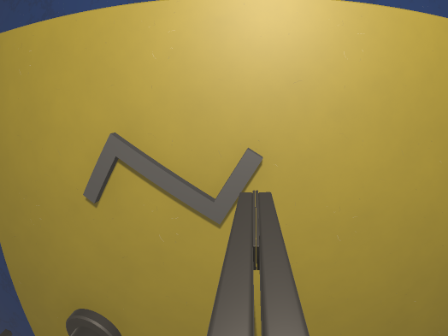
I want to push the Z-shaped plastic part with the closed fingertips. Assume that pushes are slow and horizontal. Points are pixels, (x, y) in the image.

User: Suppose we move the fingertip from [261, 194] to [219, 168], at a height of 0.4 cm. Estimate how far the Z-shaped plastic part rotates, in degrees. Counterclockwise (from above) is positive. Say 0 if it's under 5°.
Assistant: 10

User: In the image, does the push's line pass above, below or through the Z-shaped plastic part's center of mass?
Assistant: Above it

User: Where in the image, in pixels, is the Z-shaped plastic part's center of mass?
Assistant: [164, 178]

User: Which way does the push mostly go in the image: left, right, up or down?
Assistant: left
